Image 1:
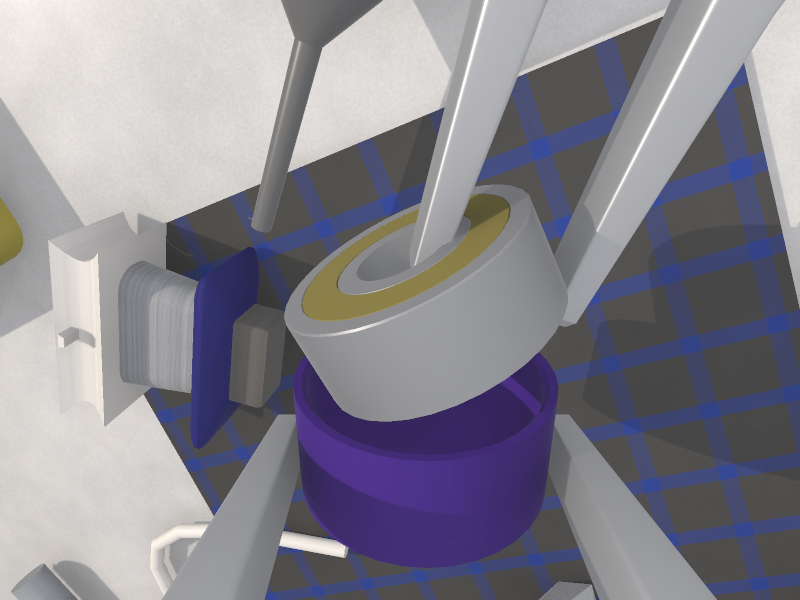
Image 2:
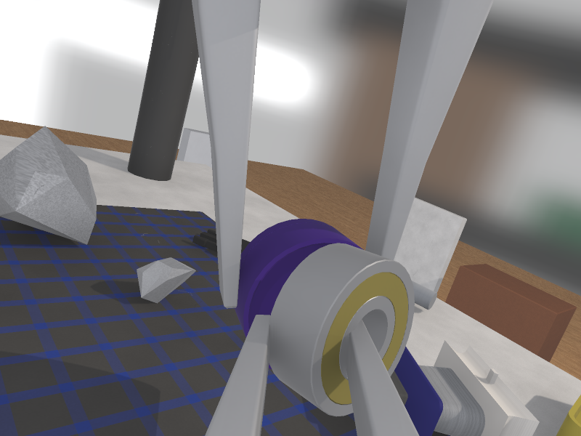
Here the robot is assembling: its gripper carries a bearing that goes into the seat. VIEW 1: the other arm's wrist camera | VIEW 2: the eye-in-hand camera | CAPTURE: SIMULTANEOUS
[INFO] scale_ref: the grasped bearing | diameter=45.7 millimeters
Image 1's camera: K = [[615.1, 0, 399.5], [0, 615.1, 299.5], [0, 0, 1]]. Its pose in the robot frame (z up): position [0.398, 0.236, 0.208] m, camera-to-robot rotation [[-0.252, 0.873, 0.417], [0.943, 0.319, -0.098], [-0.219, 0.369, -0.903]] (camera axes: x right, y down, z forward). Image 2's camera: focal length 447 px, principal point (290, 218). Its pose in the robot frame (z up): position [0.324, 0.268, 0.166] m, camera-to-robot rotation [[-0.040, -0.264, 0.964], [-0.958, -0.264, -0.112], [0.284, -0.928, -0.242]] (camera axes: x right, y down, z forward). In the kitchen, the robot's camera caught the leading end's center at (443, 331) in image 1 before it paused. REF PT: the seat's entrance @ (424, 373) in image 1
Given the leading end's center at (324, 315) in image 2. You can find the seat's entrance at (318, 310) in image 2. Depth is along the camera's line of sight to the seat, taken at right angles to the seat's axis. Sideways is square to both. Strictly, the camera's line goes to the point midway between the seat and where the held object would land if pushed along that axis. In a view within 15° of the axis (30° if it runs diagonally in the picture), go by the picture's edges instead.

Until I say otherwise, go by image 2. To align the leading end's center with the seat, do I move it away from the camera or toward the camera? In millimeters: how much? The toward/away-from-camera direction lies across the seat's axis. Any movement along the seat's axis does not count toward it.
away, 6 mm
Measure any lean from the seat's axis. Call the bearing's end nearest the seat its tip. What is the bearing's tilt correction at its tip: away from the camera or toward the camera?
The tip needs 17° away from the camera.
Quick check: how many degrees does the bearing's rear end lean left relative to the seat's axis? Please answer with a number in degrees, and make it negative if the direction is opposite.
-20
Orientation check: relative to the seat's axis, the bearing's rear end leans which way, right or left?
right
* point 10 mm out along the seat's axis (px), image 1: (425, 328)
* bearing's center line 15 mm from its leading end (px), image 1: (407, 262)
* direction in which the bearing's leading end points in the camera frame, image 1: [0.44, 0.81, 0.39]
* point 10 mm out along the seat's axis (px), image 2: (329, 325)
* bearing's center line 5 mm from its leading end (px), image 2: (336, 321)
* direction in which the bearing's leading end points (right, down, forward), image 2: [-0.68, -0.23, 0.70]
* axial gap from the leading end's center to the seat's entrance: 12 mm
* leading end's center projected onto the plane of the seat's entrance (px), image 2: (311, 298)
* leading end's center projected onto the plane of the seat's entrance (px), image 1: (441, 387)
